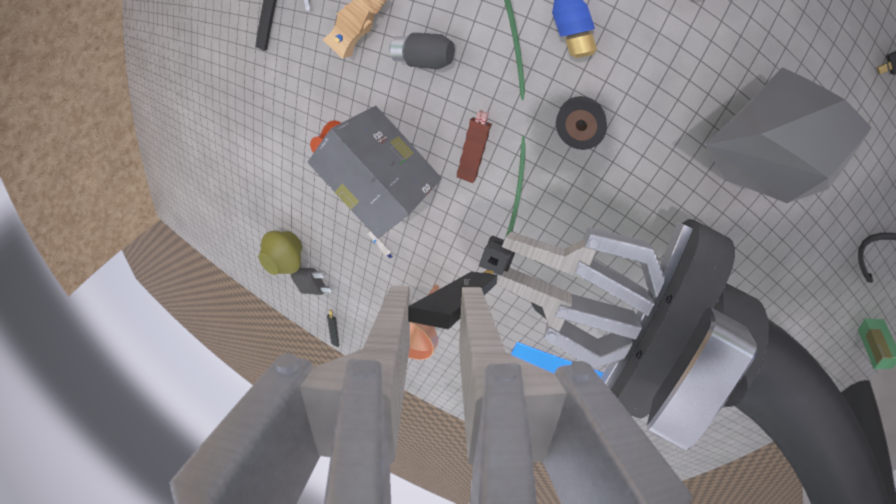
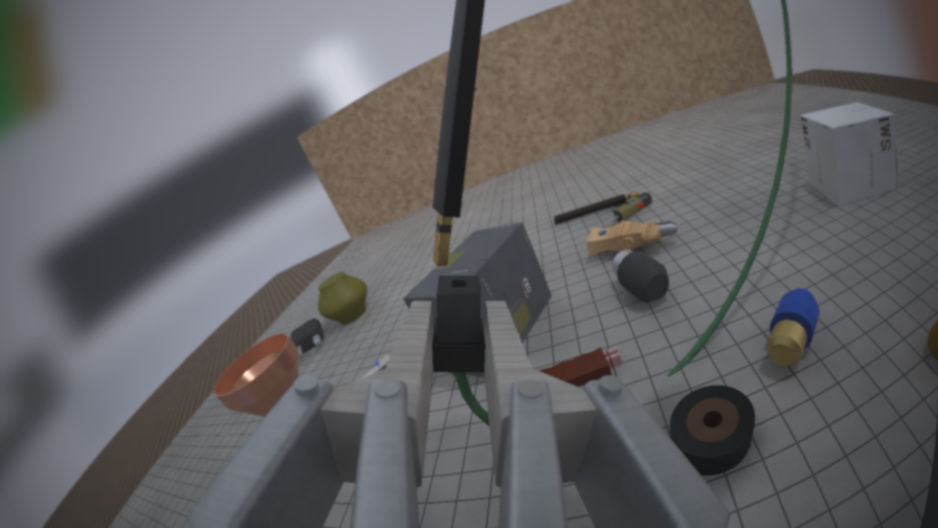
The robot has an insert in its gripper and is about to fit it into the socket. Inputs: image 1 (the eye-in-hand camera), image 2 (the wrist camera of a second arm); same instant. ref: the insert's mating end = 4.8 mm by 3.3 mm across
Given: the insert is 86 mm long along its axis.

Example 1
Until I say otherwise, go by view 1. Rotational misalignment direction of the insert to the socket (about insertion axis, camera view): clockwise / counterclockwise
counterclockwise
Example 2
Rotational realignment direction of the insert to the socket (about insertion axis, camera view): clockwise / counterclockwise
clockwise
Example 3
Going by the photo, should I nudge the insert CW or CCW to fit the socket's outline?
Nudge it 15.2° CW.
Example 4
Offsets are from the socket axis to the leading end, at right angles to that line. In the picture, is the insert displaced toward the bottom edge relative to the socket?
Yes
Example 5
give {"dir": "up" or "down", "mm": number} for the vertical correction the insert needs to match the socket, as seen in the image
{"dir": "up", "mm": 5.0}
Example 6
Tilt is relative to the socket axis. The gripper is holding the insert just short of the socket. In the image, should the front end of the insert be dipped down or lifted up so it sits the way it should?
up
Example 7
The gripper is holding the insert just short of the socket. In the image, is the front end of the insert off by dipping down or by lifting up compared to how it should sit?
down
